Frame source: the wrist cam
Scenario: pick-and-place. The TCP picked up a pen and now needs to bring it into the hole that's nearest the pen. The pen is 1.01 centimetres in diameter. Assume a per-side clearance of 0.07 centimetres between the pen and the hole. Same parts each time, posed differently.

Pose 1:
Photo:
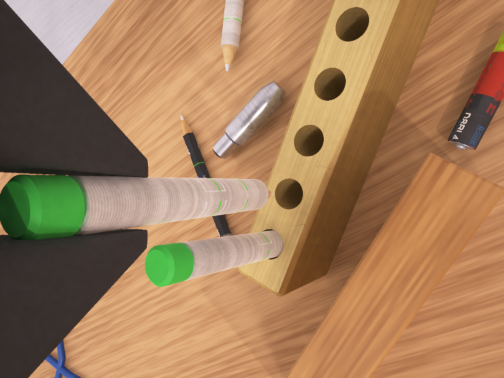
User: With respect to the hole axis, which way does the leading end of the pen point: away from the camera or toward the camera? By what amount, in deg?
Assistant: away, 4 deg

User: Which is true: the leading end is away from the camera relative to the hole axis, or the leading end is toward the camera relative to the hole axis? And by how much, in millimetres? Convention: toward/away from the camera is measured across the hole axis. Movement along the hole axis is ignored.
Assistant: away, 4.5 mm

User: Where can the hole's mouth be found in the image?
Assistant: [288, 193]

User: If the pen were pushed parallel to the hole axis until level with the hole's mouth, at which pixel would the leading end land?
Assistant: [277, 193]

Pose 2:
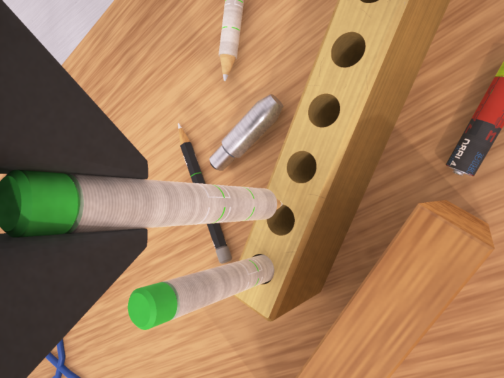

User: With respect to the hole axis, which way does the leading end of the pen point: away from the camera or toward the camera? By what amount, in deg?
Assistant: away, 1 deg

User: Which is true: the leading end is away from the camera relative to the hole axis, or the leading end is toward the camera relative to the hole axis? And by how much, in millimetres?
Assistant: toward, 2.0 mm

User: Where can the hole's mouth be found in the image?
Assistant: [280, 219]

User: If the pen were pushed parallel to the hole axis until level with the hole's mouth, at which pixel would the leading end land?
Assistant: [284, 203]

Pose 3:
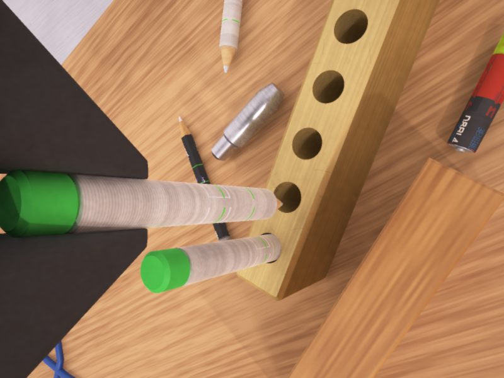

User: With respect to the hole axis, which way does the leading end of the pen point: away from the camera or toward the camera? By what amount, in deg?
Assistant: 0 deg

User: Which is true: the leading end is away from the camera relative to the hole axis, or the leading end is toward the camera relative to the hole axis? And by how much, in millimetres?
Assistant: away, 0.2 mm

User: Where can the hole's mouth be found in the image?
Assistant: [286, 197]

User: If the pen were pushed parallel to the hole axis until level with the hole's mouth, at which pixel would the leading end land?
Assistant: [286, 204]
